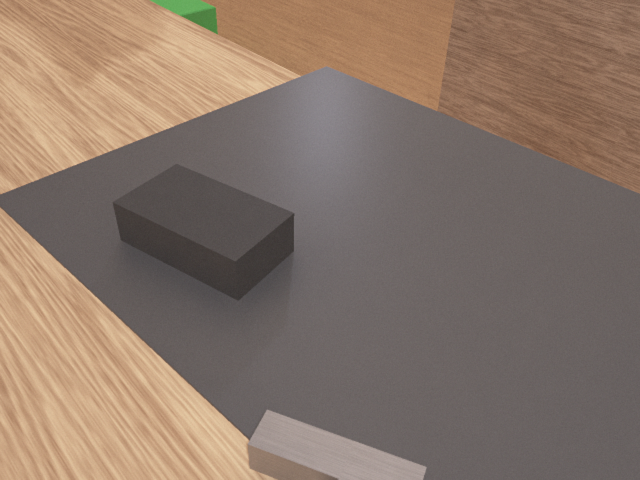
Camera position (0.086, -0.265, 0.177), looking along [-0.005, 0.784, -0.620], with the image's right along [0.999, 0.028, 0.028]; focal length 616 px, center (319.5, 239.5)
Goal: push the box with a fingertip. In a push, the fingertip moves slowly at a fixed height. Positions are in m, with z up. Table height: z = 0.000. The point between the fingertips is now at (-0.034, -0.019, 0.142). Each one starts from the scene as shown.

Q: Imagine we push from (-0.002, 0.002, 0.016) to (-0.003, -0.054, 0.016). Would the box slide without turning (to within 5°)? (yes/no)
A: no

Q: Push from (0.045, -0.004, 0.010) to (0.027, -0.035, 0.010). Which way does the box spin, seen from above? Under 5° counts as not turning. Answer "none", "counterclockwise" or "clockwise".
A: counterclockwise

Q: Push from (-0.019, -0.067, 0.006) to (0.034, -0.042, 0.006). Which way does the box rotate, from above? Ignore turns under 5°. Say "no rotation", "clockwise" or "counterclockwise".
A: clockwise

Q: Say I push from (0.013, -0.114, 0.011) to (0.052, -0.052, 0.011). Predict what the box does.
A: It slides, and turns counterclockwise by about 35° (seen from above).

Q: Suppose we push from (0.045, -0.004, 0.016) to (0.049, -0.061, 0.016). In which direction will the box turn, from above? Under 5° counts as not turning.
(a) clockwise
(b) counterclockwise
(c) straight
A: a

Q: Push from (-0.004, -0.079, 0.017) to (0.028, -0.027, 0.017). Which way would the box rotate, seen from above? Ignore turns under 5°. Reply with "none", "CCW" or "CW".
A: CW

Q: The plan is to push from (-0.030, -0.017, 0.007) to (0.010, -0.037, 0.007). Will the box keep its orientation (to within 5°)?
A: Yes

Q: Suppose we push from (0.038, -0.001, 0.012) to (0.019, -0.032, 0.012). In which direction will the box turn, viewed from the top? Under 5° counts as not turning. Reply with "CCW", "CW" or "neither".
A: CCW
